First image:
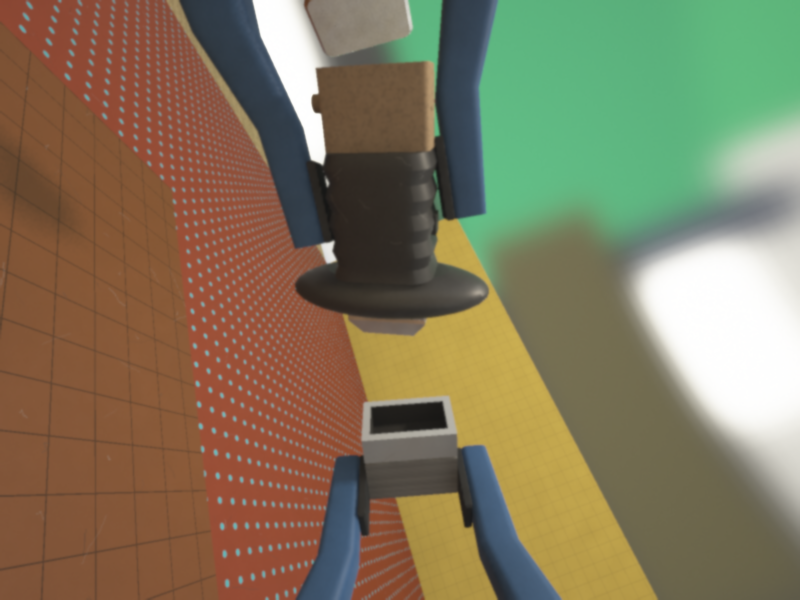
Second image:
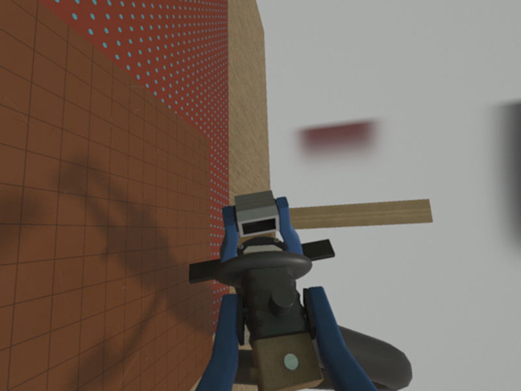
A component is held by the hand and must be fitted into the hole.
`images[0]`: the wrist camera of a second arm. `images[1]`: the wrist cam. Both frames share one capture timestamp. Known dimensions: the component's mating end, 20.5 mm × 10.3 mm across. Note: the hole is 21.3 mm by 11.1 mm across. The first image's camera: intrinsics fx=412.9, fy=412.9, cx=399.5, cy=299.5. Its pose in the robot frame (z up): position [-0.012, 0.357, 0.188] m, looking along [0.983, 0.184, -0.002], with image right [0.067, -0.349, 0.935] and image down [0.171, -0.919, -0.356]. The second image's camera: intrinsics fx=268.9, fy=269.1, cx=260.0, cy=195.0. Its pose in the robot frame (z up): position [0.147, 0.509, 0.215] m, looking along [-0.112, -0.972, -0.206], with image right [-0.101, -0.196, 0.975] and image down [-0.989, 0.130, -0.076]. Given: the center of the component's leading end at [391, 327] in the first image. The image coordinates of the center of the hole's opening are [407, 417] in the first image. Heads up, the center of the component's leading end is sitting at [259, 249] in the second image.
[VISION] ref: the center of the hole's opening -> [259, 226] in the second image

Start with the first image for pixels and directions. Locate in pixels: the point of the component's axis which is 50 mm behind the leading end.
[379, 133]
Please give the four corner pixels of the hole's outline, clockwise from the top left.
[370, 406], [442, 401], [448, 428], [369, 434]
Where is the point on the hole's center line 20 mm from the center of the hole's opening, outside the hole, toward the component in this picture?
[403, 358]
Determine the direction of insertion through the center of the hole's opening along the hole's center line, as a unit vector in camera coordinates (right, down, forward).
[0.07, 0.89, 0.45]
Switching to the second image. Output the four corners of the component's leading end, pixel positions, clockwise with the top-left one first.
[248, 246], [273, 244], [271, 252], [246, 254]
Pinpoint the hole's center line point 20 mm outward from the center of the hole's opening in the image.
[264, 252]
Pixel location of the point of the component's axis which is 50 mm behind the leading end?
[282, 349]
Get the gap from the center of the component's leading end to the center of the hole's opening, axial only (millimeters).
24.0 mm
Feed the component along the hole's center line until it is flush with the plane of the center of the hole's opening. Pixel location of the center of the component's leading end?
[253, 217]
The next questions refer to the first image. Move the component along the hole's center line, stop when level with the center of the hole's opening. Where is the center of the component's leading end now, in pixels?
[397, 395]
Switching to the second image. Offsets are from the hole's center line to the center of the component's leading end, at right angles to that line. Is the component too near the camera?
Yes
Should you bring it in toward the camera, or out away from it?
Out away from it
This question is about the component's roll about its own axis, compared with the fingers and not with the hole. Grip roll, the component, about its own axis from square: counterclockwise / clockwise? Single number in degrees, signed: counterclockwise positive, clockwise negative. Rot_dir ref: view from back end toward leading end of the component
-13
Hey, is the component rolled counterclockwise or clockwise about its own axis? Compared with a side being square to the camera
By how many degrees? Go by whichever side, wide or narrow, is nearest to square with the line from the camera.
clockwise, 17 deg
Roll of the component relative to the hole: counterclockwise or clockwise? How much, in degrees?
clockwise, 13 deg
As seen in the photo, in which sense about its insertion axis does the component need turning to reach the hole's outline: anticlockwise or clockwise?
anticlockwise
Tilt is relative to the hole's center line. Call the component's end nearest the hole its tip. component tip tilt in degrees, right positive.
-2
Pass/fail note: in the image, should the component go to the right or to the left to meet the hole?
To the right
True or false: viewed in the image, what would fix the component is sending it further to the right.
True
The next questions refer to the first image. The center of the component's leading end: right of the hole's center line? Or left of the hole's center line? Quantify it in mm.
left, 2.5 mm
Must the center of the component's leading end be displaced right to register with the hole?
yes
